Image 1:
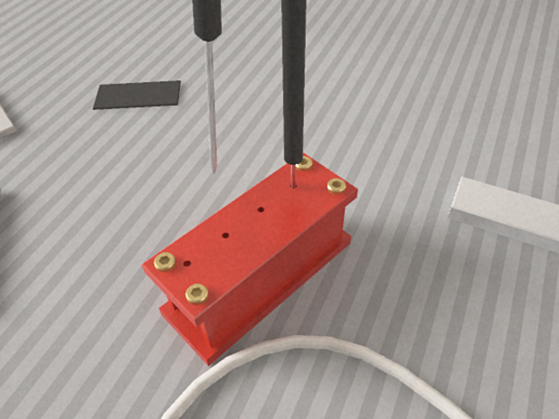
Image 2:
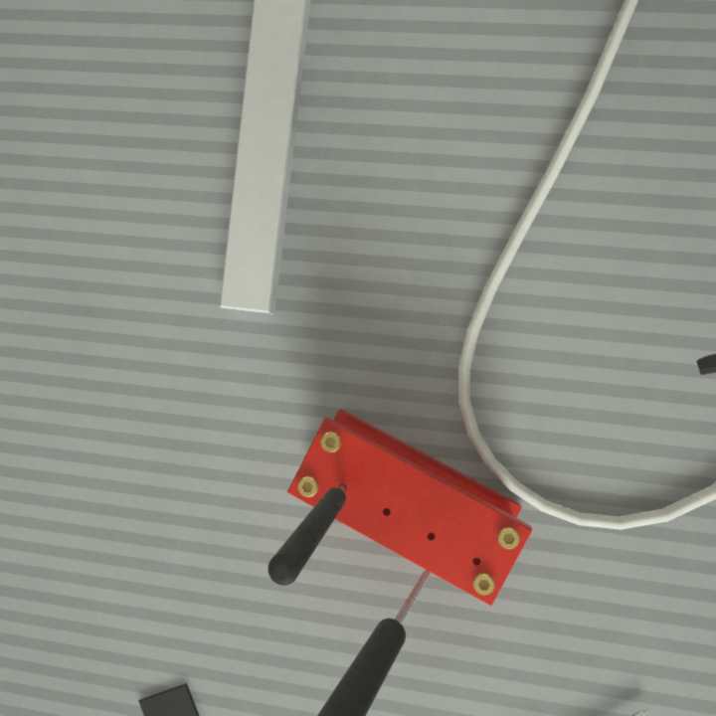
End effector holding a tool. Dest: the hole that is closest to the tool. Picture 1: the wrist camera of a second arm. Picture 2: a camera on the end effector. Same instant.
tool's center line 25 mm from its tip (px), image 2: (408, 604)
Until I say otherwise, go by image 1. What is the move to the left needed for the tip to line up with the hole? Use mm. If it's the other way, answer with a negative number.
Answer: -0.4
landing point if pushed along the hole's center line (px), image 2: (431, 537)
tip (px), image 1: (214, 173)
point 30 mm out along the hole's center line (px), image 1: (215, 170)
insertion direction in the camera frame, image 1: [0.02, 0.66, 0.75]
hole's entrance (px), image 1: (225, 235)
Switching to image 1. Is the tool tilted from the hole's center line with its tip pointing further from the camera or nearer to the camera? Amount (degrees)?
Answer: 8° nearer
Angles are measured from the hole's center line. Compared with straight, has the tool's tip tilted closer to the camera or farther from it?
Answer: Closer to the camera.
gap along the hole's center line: 28.6 mm
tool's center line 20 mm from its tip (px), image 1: (211, 111)
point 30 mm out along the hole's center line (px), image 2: (428, 570)
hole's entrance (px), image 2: (431, 536)
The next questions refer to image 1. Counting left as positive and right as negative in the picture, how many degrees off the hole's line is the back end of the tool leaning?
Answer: -5°
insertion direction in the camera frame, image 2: [0.14, -0.01, 0.99]
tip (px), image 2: (428, 569)
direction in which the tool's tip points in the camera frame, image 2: [0.30, 0.01, 0.95]
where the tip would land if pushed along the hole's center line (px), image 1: (224, 235)
